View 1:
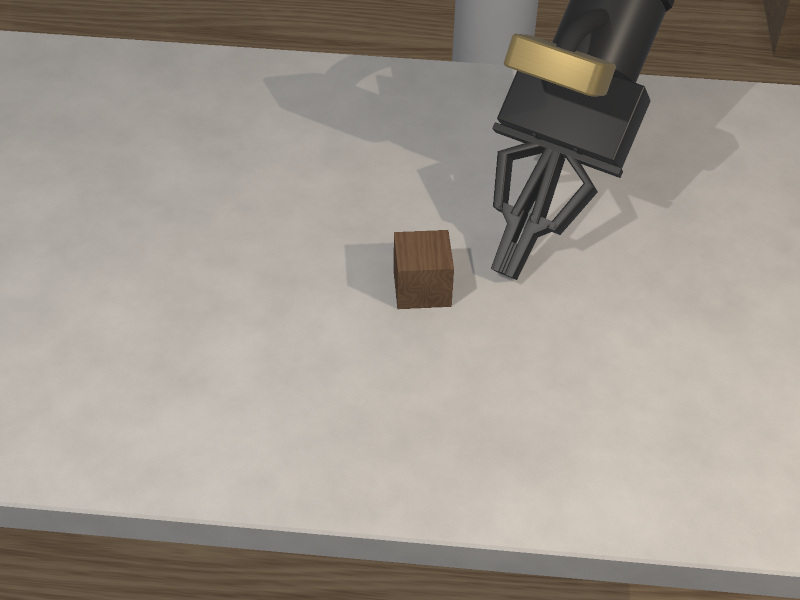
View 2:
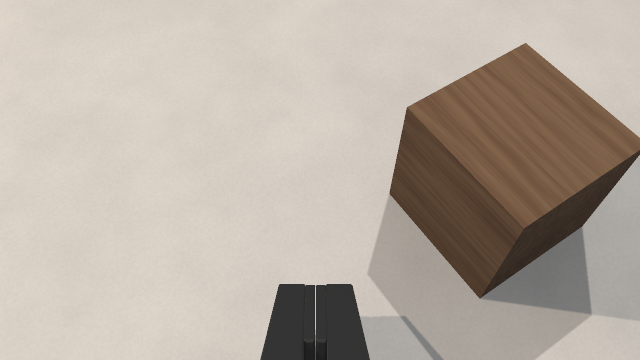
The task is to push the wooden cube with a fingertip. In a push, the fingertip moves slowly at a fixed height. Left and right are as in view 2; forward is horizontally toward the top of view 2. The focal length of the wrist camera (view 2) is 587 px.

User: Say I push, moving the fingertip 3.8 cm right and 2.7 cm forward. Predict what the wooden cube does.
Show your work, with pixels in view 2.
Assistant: The push goes from (315, 312) to (452, 218).
In view 2, it goes mostly right.
The center of mass is at (502, 172). Projected to the push's height, it's at (492, 193).
The push's line passes through the center of mass.
Pushing right, through the center of mass, slides it with almost no turn.
Answer: It slides along with almost no turn.
